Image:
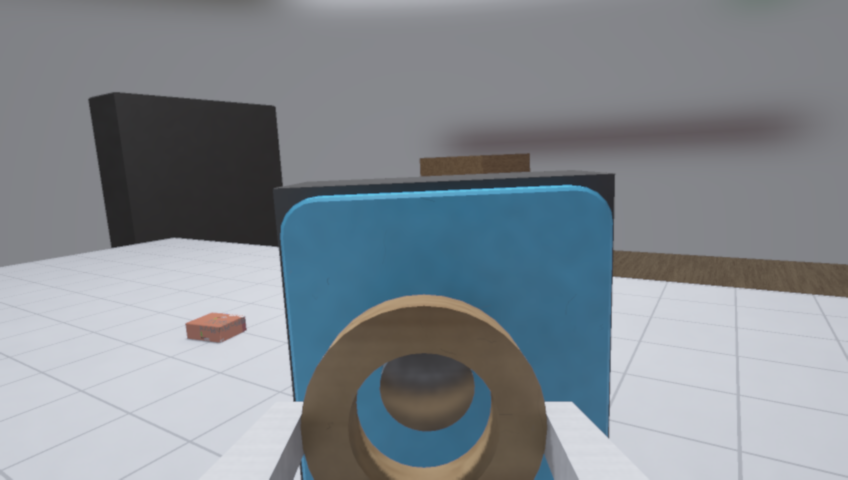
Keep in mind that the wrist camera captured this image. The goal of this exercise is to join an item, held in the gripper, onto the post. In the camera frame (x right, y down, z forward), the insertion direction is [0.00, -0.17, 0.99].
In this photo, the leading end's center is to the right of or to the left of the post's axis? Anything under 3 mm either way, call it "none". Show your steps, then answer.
Leading end at (423, 402), post at (427, 387)
Gap along the axis ≈ 7.9 mm
Pushed straight on, it lands at (423, 383)
Its miss has a component of 3.2 px to the left
Scale that way ≈ 4.86 px/mm
Offset = 3.2 / 4.86 = 0.7 mm
So: none

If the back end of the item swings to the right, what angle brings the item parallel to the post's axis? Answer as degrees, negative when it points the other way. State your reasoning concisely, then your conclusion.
Leading end at (423, 402)
10 mm back along its center line: (424, 426)
If it were straight, that would be at (423, 432)
The difference has a component of 0.1 px to the right
At about 5.92 px/mm, that's 0.1 / 5.92 = 0.0 mm
Its back end leans asin(0.0 / 10) = 0° that way
So: 0

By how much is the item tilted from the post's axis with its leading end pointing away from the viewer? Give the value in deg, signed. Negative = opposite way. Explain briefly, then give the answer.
If it were straight, the item would be seen about 28° from end-on
It's seen about 22° from end-on
Its back end leans 28 - 22 = 6° toward the viewer, so its leading end points away from the viewer
So: 6

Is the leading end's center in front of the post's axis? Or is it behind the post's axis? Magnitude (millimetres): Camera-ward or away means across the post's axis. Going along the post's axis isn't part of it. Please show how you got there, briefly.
Leading end at (423, 402), post at (427, 387)
Gap along the axis ≈ 7.9 mm
Pushed straight on, it lands at (423, 383)
Its miss has a component of 4.4 px toward the viewer
Scale that way ≈ 4.54 px/mm
Offset = 4.4 / 4.54 = 1.0 mm
So: 1.0 mm in front
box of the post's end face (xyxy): [379, 342, 474, 431]
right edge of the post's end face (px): (474, 387)
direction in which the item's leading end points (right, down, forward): [0.00, -0.06, 1.00]
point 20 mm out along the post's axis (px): (427, 444)
